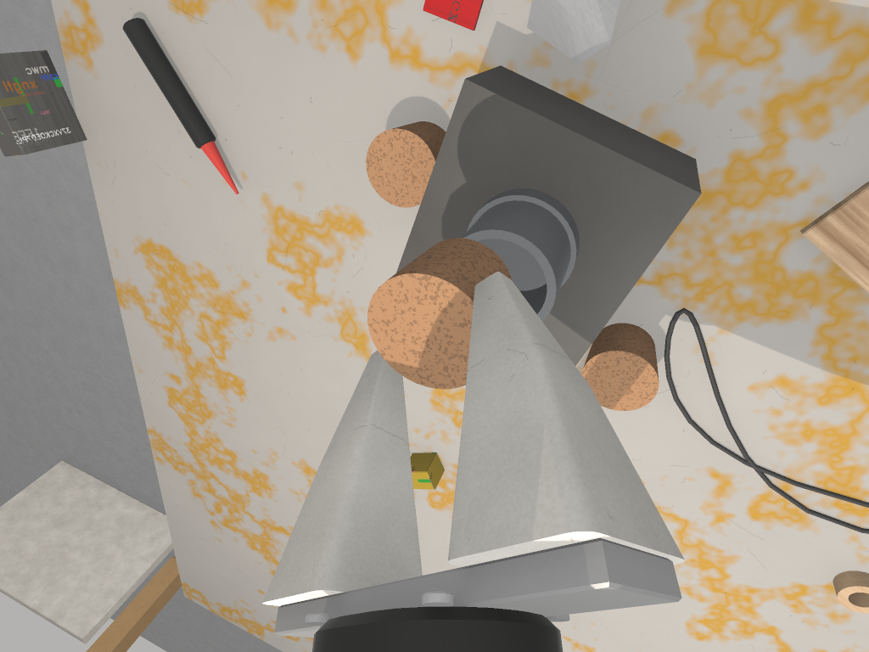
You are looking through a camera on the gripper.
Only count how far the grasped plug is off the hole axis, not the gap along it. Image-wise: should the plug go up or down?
Down
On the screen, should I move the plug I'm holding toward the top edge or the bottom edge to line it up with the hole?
bottom
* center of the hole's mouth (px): (497, 285)
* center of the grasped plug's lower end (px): (464, 285)
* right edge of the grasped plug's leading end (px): (512, 294)
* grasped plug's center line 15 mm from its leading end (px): (446, 308)
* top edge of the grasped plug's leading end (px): (466, 238)
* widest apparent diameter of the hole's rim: 99 px
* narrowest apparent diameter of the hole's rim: 85 px
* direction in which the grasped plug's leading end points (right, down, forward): [0.37, -0.49, 0.78]
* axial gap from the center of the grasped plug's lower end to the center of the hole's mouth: 18.7 mm
